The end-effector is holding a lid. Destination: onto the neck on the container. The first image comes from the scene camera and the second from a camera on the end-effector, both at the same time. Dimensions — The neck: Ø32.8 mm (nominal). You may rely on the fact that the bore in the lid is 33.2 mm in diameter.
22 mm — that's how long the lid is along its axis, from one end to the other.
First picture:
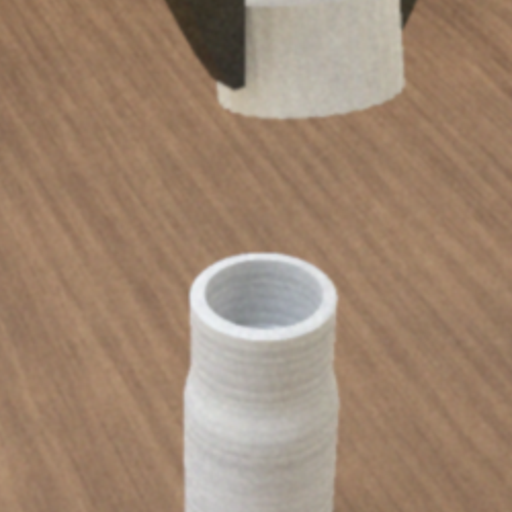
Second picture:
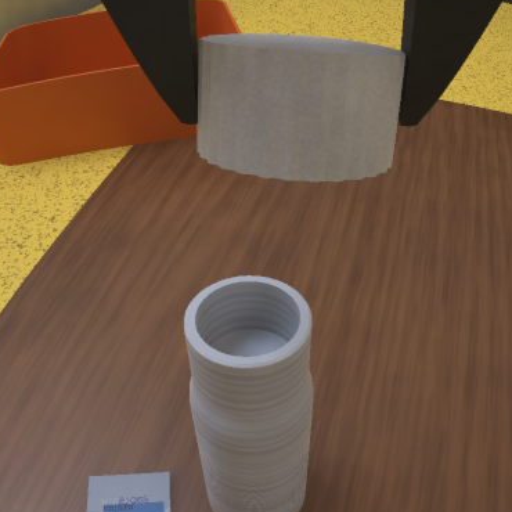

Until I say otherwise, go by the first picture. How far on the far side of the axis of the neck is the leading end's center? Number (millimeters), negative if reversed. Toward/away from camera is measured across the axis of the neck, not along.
6.4
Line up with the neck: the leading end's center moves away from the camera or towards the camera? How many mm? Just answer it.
Towards, 6.4 mm
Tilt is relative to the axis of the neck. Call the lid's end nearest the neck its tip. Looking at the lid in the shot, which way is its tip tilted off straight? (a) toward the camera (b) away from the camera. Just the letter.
a
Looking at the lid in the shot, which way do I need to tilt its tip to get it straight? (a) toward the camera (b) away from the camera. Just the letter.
b
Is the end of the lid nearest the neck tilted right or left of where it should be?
right
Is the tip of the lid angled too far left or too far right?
Too far right
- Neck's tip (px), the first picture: (263, 293)
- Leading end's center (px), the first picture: (311, 91)
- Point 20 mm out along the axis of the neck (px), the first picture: (265, 218)
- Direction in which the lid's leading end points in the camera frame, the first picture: [0.08, 0.92, 0.39]
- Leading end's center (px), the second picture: (295, 151)
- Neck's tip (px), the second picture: (247, 316)
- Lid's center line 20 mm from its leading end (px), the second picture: (302, 54)
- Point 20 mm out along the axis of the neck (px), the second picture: (244, 256)
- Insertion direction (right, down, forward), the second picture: [0.00, 0.65, 0.76]
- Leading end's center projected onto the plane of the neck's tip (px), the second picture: (290, 318)
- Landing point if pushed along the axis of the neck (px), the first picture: (303, 277)
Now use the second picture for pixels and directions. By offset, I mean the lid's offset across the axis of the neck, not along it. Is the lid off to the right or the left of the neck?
It's off to the right.
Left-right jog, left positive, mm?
10.9 mm
